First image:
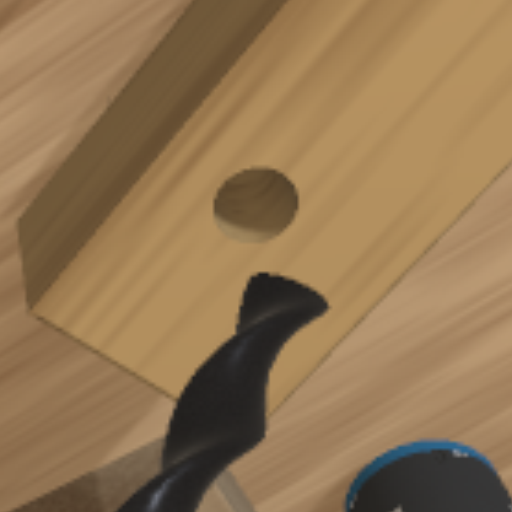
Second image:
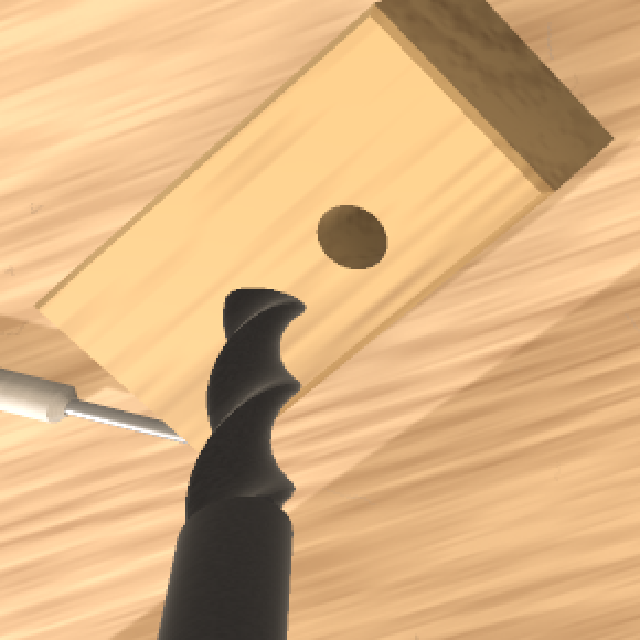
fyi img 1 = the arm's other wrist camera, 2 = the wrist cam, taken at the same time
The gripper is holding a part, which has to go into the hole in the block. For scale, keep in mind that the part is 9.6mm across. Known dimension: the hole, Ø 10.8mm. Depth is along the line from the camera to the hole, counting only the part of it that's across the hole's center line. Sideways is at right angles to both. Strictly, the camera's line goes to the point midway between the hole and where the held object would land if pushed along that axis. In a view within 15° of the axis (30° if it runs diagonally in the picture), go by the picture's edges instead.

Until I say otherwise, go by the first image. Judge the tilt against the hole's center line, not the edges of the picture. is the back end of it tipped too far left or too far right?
left
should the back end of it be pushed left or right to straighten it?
right
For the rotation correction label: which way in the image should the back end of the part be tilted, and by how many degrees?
Right, 28°
